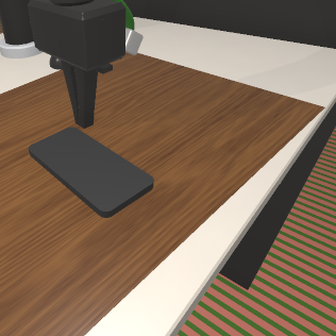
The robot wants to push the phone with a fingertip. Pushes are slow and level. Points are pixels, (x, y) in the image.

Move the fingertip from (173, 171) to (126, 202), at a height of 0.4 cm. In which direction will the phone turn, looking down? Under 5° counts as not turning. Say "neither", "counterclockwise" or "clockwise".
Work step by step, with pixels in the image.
In the image, it goes mostly left.
The center of mass is at (86, 165).
The push's line passes below the center of mass.
Pushing left, below the center of mass, turns it clockwise.
Answer: clockwise
